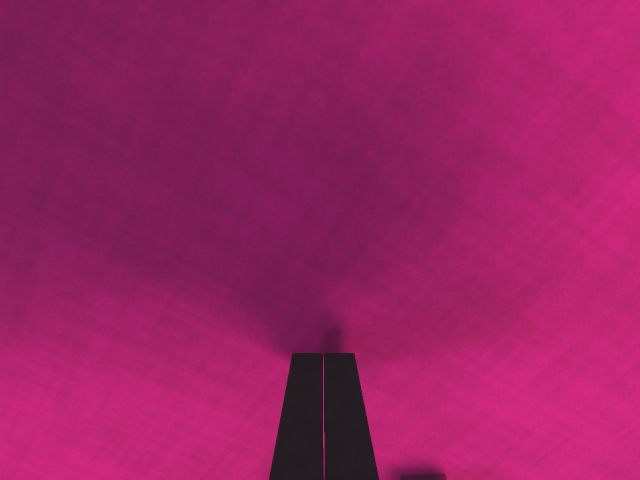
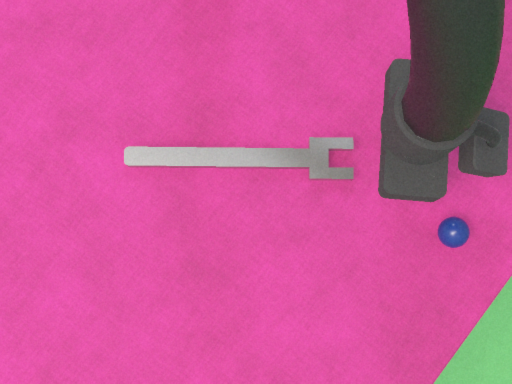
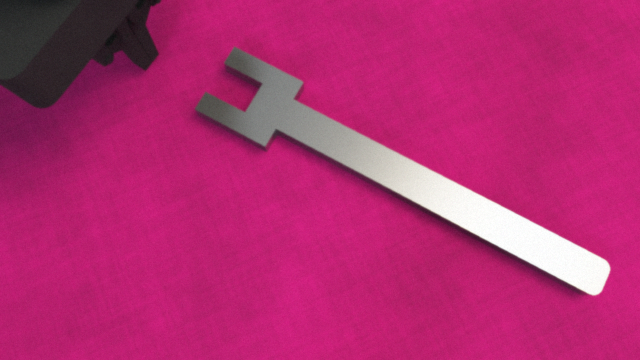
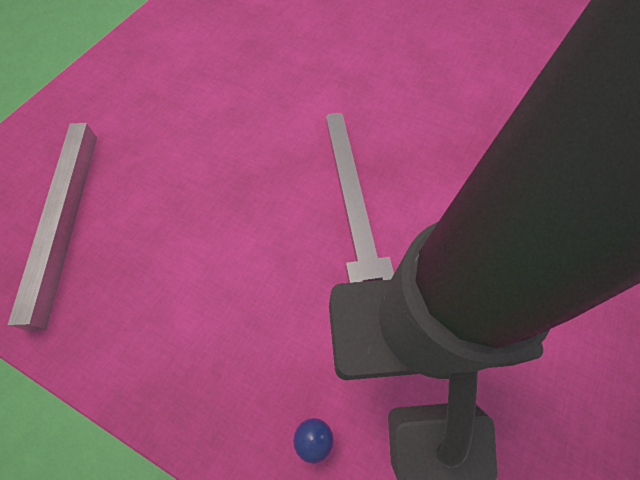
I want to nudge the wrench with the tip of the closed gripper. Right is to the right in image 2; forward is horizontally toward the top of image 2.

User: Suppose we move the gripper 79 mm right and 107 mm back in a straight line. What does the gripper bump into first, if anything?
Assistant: The ball
